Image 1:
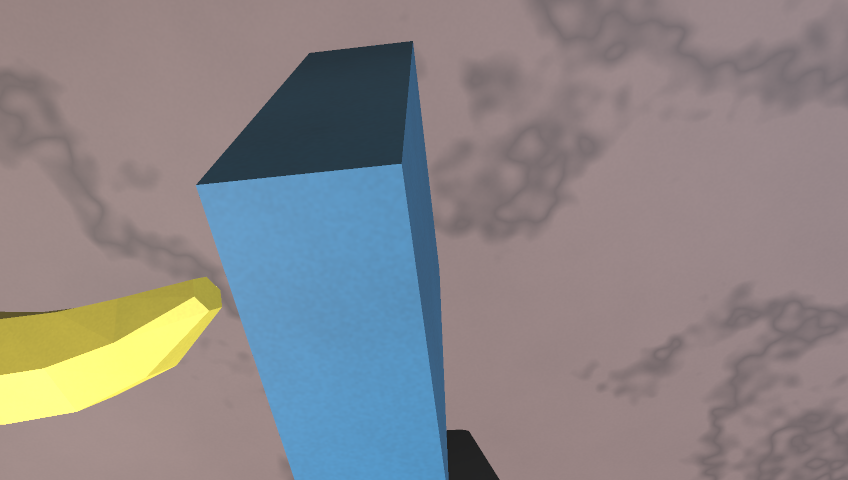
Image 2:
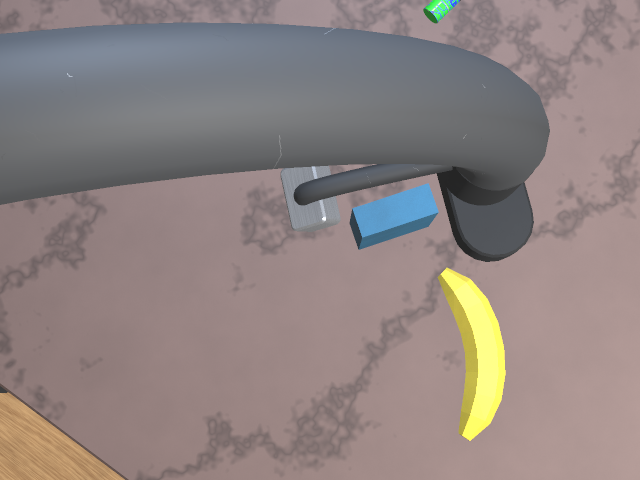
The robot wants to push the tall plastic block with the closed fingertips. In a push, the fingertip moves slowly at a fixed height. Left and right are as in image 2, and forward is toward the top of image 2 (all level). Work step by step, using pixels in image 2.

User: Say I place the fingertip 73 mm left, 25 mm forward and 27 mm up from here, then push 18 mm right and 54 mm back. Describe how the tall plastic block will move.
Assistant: Center of mass: [392, 217]
Path: [370, 146] to [396, 218]
The push is 53 mm up, and the edge of the base is 11 mm past the center of mass.
Tipping takes table friction over about 0.2, and most tables have more.
Answer: It starts to tip over.
